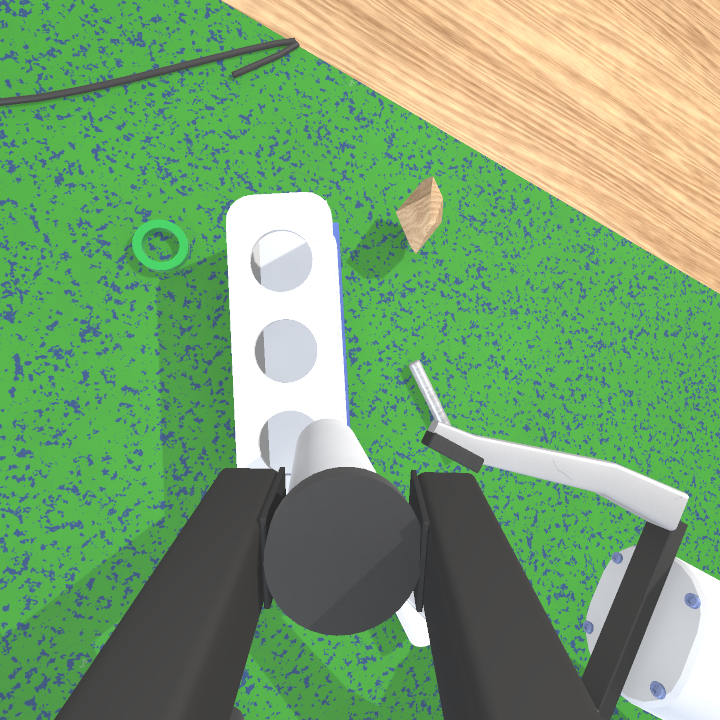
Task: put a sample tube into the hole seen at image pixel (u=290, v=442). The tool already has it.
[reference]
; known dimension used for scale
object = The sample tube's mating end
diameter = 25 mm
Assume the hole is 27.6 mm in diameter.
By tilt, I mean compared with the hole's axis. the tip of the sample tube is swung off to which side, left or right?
left
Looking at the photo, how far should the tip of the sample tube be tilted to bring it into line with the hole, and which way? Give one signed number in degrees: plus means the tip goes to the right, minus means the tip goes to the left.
7°
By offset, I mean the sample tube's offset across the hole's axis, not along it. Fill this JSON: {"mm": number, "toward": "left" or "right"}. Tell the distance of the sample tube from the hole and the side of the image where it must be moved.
{"mm": 16, "toward": "left"}
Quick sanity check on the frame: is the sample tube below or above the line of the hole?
Below
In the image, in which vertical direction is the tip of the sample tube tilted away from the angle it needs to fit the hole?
Up
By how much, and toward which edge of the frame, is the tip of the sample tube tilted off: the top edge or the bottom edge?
3° toward the top edge
